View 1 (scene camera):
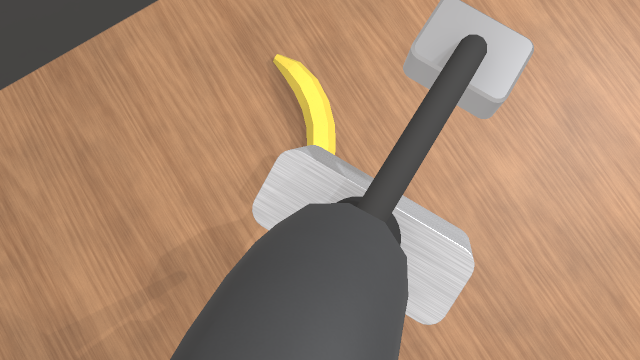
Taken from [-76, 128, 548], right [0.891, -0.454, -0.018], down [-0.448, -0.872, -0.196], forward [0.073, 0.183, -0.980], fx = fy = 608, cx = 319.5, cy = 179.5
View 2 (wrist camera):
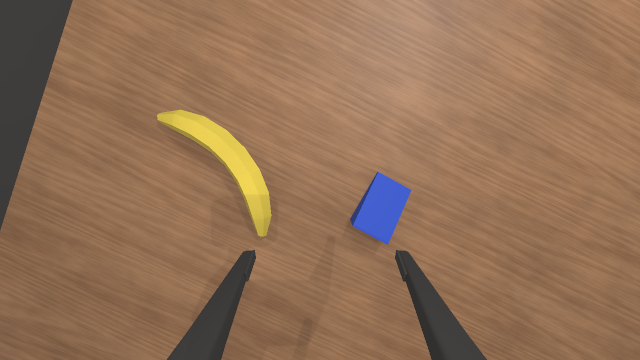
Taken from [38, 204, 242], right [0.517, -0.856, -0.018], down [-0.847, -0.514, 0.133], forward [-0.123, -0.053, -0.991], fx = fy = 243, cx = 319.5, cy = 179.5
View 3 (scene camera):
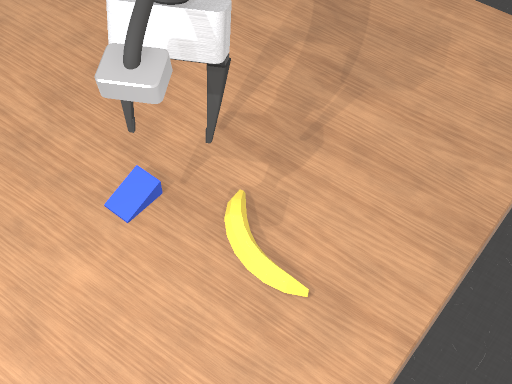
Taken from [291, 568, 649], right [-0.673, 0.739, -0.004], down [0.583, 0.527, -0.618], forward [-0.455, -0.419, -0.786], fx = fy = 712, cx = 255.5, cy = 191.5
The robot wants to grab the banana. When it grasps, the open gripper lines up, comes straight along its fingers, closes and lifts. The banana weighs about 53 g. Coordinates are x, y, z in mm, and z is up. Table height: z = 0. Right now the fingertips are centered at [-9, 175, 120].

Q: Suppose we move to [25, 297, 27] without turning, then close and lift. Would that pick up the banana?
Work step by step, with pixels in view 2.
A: Open fingertips: [181, 104] and [266, 103]
Their height above the table: 27 mm
Way in: clear.
Between the pads: nothing. They close 12 mm to the side of it.
Answer: No

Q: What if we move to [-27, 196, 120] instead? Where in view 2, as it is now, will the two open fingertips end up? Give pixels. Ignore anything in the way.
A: [204, 259] and [342, 259]

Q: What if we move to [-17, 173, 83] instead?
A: [266, 240] and [375, 240]
